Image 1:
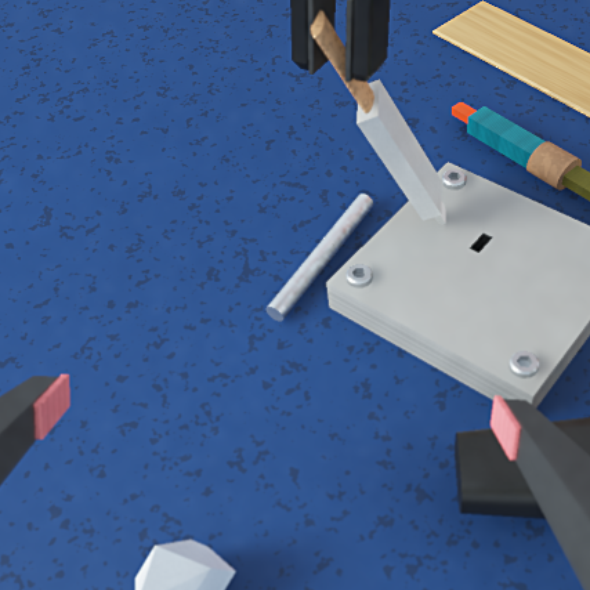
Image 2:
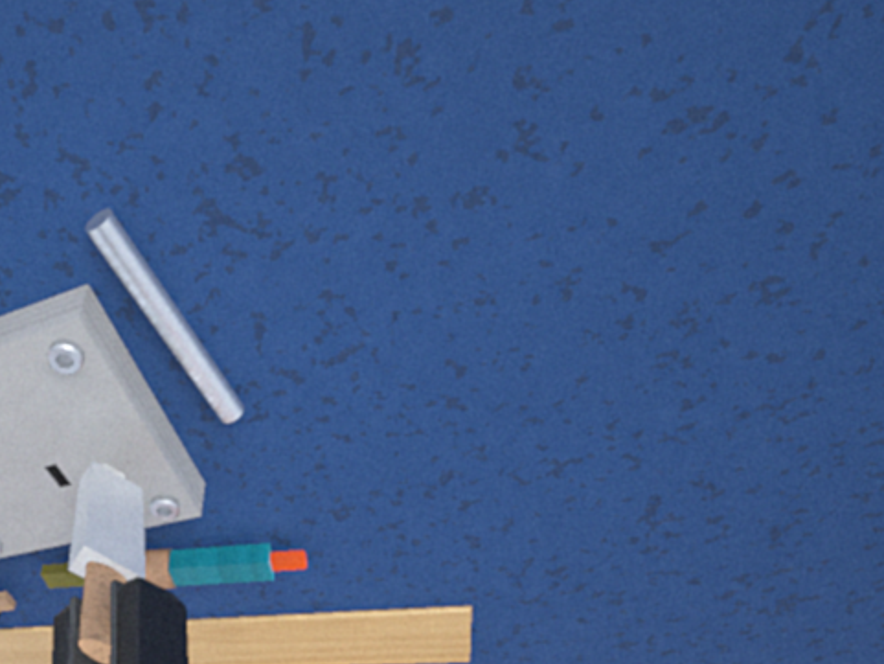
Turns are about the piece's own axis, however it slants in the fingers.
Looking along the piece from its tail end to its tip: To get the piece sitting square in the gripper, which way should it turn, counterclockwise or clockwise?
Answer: Clockwise
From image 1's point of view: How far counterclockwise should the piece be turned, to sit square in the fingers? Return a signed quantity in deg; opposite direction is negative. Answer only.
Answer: -20
